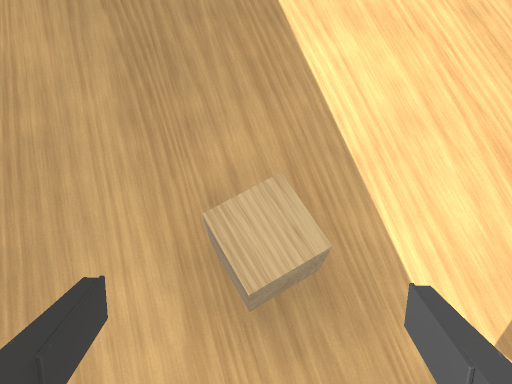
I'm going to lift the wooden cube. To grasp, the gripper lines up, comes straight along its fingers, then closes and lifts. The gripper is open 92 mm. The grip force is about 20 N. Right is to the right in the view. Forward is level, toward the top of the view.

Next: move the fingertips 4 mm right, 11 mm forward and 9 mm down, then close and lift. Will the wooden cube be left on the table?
Yes.

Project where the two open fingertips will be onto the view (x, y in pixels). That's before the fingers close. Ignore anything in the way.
[130, 270] and [404, 276]

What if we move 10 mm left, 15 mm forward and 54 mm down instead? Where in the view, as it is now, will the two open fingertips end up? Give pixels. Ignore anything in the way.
[126, 285] and [337, 290]

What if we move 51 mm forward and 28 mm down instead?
[145, 186] and [365, 191]

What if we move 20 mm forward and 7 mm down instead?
[121, 241] and [391, 248]

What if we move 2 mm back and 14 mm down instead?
[119, 311] and [393, 318]
